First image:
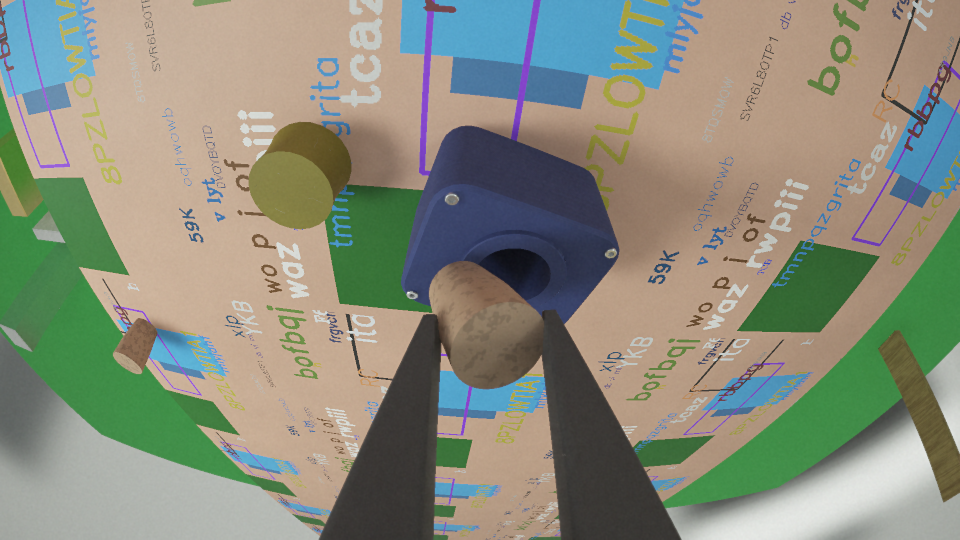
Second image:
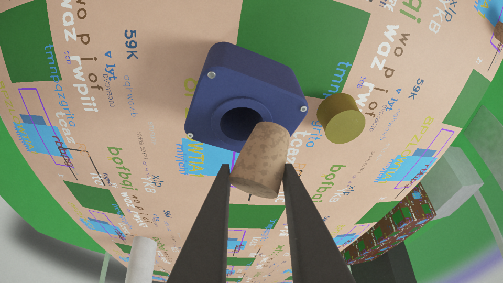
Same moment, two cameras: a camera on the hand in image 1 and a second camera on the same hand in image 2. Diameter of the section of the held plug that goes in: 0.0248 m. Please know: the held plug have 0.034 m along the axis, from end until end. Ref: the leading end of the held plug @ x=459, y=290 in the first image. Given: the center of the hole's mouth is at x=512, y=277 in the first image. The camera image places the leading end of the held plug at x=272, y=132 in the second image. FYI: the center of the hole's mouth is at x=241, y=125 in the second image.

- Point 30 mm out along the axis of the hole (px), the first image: x=516, y=352
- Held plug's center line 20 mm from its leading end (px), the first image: x=481, y=321
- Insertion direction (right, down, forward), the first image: [0.01, -0.68, 0.73]
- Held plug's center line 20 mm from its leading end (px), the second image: x=261, y=163
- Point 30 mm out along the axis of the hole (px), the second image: x=242, y=164
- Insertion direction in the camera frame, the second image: [-0.04, -0.68, 0.73]
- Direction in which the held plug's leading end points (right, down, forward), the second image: [0.33, -0.83, 0.45]
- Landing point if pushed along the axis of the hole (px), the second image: x=271, y=125
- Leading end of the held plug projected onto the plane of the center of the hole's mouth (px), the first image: x=460, y=276

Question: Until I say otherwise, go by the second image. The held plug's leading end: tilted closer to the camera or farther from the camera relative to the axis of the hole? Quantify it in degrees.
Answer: 17.0° closer

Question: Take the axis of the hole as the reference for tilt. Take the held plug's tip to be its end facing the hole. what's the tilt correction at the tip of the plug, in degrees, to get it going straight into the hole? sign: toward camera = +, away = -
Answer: -17.0°

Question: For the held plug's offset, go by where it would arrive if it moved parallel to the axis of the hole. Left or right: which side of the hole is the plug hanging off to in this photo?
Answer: right

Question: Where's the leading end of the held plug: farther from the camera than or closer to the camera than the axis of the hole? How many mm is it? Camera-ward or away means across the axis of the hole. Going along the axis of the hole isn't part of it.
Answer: 2 mm farther

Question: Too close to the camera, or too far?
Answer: Too far.
